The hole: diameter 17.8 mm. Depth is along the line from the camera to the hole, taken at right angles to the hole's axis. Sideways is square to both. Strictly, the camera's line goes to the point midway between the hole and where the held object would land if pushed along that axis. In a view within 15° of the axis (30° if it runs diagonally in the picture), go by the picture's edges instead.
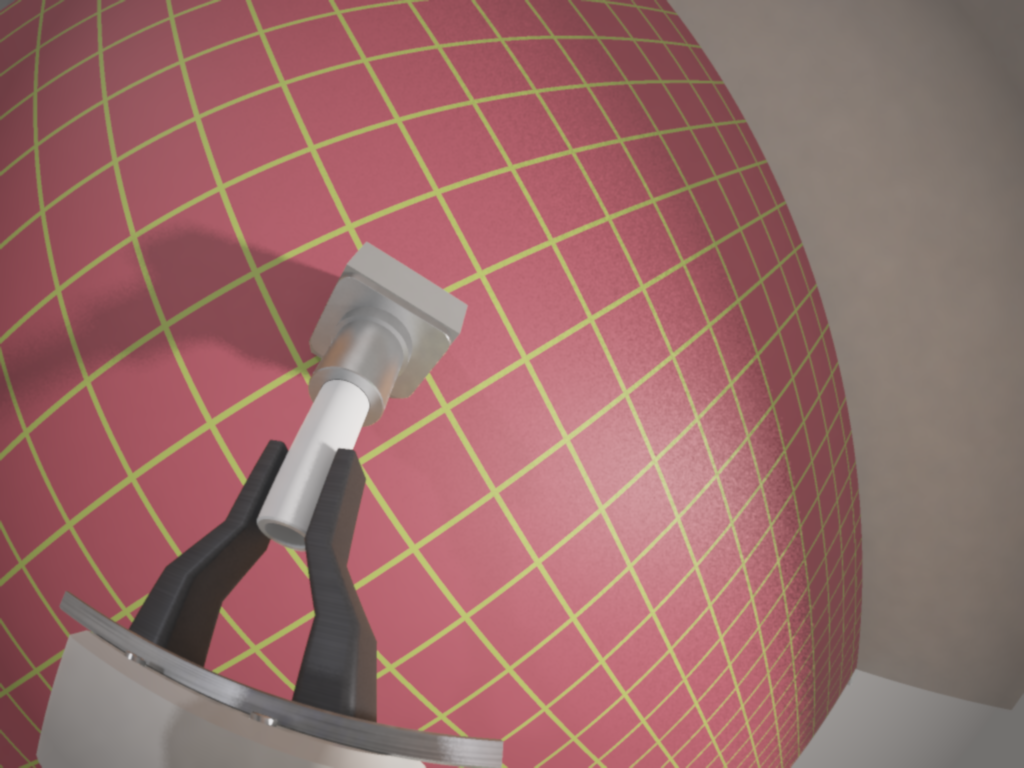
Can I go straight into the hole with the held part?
Yes. It's lined up and straight, so slide it straight in.
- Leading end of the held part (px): (344, 399)
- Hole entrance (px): (344, 399)
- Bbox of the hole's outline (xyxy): [320, 379, 369, 418]
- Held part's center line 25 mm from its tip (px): (317, 458)
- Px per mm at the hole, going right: 3.0
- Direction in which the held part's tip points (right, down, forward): [0.05, -0.65, 0.75]
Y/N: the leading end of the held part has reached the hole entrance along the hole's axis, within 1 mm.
Yes
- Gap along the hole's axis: 0 mm
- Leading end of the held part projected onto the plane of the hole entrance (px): (344, 399)
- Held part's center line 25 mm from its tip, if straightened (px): (317, 458)
